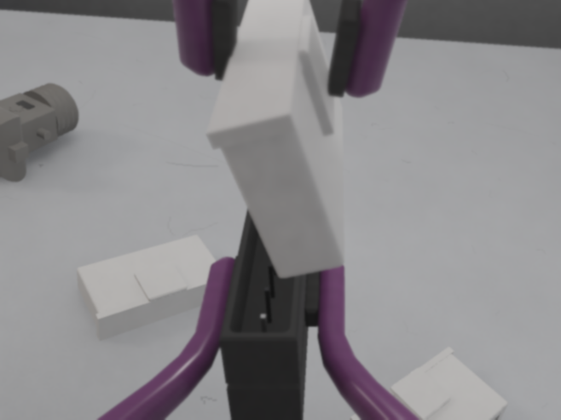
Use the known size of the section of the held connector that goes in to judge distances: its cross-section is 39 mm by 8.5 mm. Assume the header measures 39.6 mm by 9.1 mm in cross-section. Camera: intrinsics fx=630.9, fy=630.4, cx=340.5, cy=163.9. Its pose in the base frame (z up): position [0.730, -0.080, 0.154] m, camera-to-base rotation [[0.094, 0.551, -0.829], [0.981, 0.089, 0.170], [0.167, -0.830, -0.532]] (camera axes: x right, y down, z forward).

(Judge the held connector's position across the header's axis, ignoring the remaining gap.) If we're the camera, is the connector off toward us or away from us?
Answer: toward us
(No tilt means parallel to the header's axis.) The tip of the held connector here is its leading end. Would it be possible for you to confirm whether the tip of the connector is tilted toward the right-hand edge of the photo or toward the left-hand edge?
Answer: It is tilted toward the right-hand edge.
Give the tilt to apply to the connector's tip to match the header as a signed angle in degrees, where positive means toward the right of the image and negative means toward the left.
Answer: -15°
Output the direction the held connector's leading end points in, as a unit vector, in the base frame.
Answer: [0.00, 0.42, -0.91]
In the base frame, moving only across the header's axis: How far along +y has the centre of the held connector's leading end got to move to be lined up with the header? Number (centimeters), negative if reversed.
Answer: -0.75
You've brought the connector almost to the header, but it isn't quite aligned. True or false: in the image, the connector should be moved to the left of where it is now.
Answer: True
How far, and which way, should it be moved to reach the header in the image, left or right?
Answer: 7.6 mm left
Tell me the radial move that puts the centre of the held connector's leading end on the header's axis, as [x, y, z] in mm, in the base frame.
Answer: [-9.2, -7.5, -1.5]
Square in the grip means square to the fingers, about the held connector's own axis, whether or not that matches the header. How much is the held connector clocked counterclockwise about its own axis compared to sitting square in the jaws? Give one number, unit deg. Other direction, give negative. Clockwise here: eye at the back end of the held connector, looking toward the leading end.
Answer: 1
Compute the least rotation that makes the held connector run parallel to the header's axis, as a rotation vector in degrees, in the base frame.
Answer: [-15, -1, -1]
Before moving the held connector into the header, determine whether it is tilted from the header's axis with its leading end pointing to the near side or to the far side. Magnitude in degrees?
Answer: far side, 1 degree
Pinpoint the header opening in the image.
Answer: (271, 246)
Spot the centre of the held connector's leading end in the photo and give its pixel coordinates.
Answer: (315, 179)
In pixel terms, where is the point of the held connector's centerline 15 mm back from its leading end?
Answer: (284, 92)
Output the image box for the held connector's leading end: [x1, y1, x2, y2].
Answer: [278, 107, 345, 280]
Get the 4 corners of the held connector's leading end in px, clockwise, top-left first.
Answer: (295, 118), (342, 107), (345, 267), (278, 280)
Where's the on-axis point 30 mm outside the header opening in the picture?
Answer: (259, 91)
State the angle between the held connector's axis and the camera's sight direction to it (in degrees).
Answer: 56 degrees
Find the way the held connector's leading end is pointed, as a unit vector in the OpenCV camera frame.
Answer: [0.26, 0.79, 0.55]
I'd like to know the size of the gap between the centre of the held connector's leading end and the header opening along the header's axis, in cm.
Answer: 1.97 cm
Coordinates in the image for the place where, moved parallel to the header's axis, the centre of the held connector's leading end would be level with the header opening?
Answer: (318, 280)
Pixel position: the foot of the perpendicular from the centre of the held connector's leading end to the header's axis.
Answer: (264, 150)
